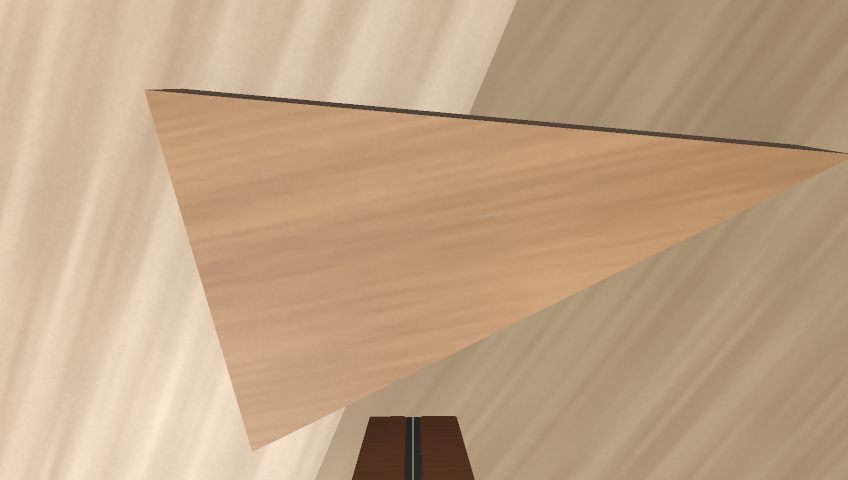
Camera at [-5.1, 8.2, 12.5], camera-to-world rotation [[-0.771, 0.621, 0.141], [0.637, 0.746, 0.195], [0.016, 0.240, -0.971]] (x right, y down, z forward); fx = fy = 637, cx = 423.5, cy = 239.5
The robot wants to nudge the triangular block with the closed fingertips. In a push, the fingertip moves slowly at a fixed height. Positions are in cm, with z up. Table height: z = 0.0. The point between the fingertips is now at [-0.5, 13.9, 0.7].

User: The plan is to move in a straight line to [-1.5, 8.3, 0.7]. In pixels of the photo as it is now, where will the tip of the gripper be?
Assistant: [263, 212]

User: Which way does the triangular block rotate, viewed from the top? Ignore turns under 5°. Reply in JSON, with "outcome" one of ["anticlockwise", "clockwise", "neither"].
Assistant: {"outcome": "clockwise"}
